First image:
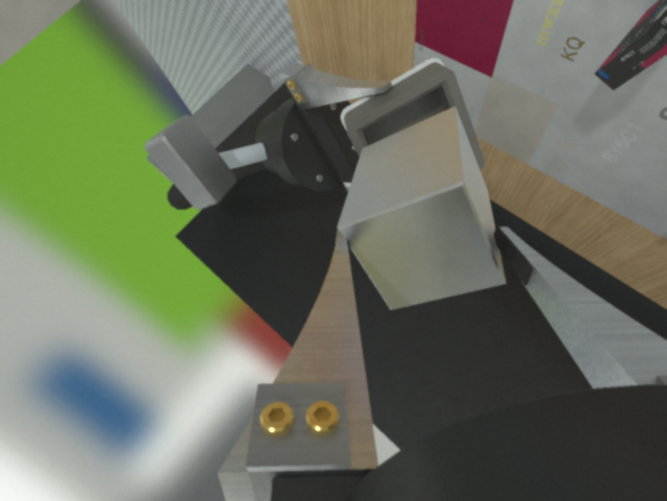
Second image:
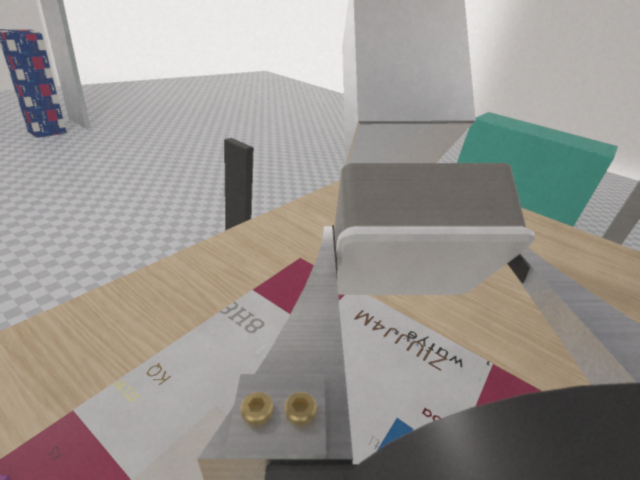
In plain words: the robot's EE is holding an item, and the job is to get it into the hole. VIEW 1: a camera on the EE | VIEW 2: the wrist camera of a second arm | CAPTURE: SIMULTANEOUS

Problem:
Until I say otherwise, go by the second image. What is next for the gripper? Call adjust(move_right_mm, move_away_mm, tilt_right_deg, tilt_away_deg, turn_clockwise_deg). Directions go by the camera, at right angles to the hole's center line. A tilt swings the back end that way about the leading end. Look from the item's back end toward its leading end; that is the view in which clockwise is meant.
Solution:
adjust(-0.2, 2.4, -3, 15, 1)
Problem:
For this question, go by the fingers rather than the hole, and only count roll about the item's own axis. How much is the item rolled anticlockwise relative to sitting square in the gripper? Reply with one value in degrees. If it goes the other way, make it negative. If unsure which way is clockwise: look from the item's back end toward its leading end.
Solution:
31
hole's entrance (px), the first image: (417, 147)
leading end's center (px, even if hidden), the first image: (425, 168)
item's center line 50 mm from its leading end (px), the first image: (422, 236)
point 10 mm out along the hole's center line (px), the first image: (422, 154)
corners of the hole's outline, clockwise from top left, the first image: (361, 132), (443, 86), (471, 162), (396, 200)
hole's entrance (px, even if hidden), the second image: (408, 206)
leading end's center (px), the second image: (402, 147)
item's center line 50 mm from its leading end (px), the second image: (395, 34)
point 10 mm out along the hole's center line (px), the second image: (405, 183)
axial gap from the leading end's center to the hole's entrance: 25.5 mm
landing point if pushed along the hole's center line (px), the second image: (408, 202)
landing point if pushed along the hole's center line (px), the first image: (413, 149)
